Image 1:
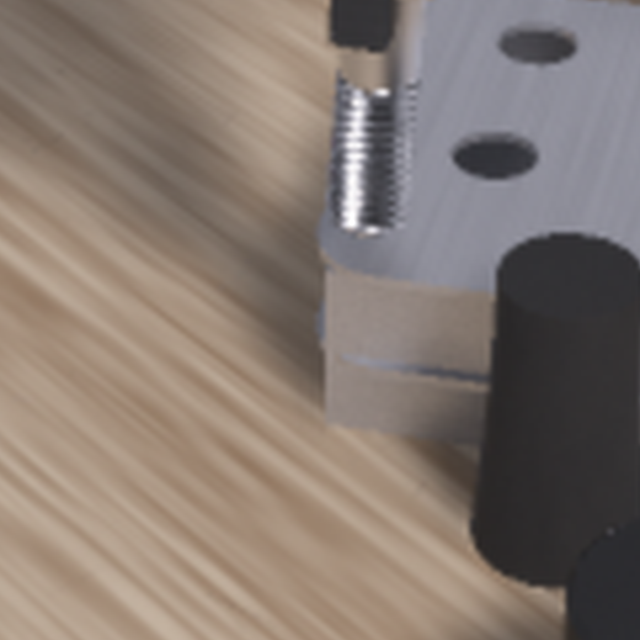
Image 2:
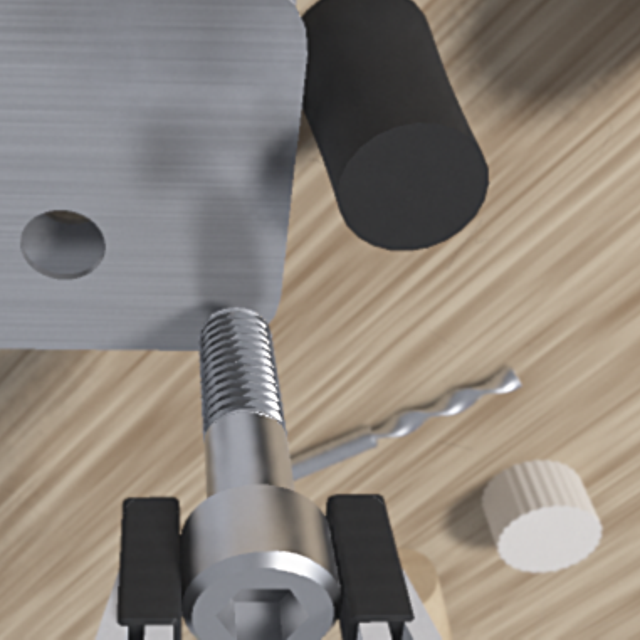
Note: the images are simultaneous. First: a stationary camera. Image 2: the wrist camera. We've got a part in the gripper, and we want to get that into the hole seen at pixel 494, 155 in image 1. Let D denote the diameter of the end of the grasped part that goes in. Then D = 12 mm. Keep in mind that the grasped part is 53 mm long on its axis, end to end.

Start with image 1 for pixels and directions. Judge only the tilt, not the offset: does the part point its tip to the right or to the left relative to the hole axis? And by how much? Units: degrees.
left, 3.4°

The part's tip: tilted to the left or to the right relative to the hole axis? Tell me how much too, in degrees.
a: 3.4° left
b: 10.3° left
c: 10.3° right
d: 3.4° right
a

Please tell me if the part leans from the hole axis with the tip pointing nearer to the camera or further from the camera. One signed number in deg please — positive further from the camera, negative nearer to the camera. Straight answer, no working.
+0.6

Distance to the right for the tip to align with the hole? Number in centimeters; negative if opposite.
+1.90

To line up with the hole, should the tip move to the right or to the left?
right

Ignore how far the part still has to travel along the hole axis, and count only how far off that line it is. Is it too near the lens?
Yes
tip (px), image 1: (365, 213)
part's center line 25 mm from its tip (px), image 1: (378, 68)
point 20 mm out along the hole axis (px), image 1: (498, 44)
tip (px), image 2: (234, 335)
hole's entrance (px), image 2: (62, 245)
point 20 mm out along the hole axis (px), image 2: (50, 327)
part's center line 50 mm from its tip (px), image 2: (260, 592)
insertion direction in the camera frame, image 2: [-0.01, -0.56, 0.83]
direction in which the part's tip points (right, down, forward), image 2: [-0.01, -0.51, 0.86]
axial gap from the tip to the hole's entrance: 0.53 cm
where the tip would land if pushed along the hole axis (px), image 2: (232, 314)
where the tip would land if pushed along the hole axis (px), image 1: (365, 243)

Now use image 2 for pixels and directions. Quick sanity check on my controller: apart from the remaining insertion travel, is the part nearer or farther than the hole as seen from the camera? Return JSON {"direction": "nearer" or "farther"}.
{"direction": "farther"}

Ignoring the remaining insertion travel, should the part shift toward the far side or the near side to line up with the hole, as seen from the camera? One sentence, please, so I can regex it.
It should shift toward the near side.

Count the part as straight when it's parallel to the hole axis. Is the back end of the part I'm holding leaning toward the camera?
Yes.

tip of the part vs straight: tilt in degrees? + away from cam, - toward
+3.4°
